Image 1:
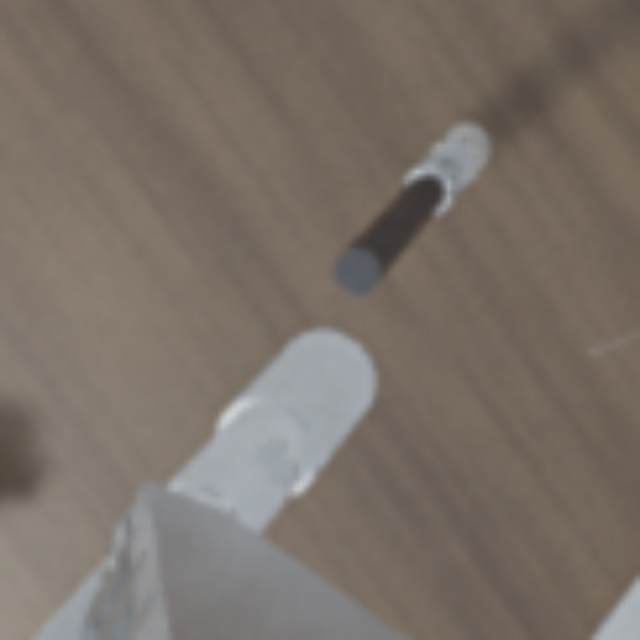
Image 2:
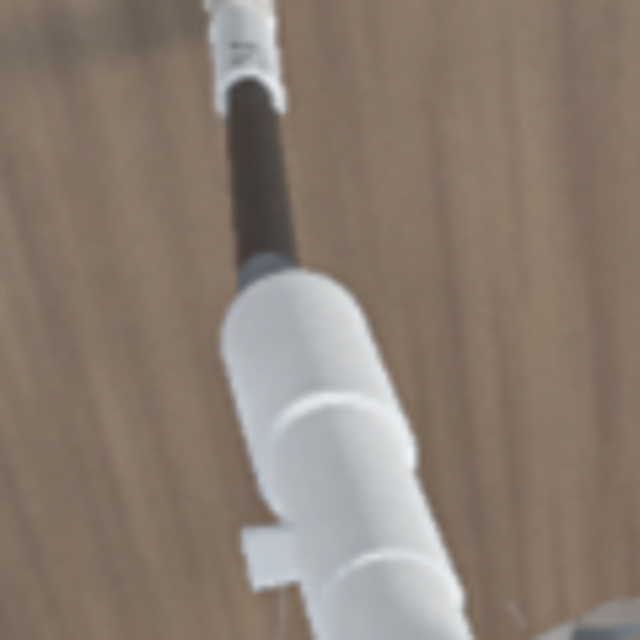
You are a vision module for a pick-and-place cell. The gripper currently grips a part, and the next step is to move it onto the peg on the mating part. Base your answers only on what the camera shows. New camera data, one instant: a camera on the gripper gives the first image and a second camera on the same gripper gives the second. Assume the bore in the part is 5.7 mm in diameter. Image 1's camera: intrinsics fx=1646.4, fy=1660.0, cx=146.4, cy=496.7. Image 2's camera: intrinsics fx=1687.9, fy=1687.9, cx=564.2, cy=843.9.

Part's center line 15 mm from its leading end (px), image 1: (276, 437)
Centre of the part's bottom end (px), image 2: (293, 338)
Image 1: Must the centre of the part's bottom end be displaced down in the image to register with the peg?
No
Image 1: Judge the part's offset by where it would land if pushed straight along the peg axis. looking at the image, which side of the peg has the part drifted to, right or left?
right
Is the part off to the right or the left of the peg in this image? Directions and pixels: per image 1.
The right
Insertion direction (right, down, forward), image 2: [-0.17, -0.69, 0.71]
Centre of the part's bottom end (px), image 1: (328, 376)
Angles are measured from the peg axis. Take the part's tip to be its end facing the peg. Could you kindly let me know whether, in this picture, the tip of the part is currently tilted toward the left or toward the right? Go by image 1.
The tip is tilted toward the right.
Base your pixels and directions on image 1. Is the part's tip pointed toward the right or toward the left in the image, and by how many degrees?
Toward the right, 4°
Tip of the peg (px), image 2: (270, 284)
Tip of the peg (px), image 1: (357, 271)
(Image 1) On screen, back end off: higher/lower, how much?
Lower, 4°
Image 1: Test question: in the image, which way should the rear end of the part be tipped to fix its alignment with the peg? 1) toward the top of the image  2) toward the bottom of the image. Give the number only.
1
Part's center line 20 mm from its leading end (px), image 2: (343, 486)
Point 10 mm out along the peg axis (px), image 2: (276, 344)
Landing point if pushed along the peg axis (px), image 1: (373, 319)
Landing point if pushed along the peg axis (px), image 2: (278, 218)
